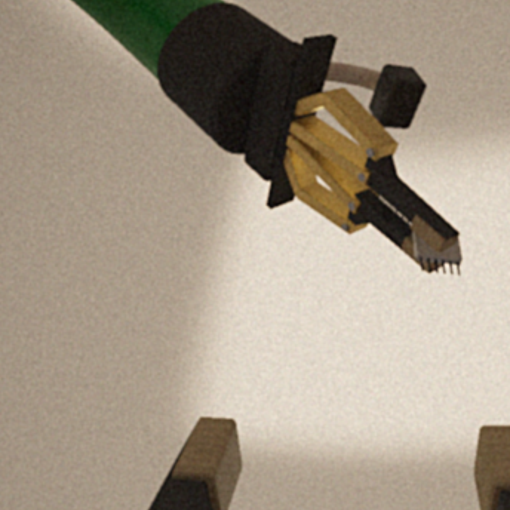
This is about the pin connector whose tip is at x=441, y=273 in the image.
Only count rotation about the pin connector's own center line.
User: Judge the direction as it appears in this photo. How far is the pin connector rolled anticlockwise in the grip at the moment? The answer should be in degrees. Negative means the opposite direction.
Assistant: 6

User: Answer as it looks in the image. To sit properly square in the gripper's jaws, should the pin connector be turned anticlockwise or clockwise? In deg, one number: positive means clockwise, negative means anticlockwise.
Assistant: 6
